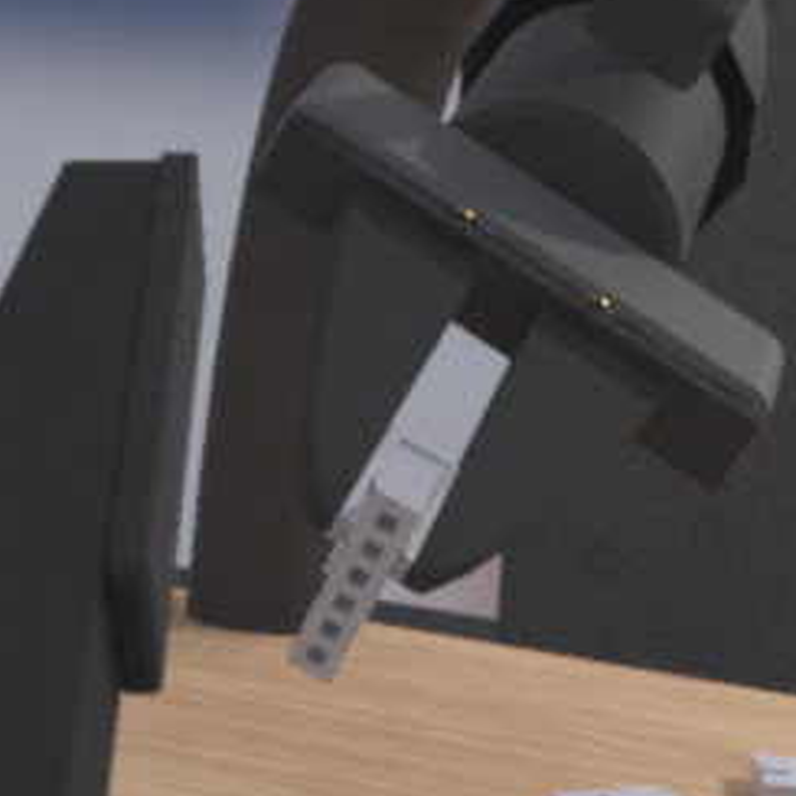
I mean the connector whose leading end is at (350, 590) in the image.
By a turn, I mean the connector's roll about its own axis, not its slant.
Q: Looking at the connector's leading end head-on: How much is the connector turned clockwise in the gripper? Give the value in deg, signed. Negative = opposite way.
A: -5
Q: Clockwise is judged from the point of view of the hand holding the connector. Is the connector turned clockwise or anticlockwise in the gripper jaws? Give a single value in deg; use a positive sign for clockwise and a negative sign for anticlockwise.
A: 5
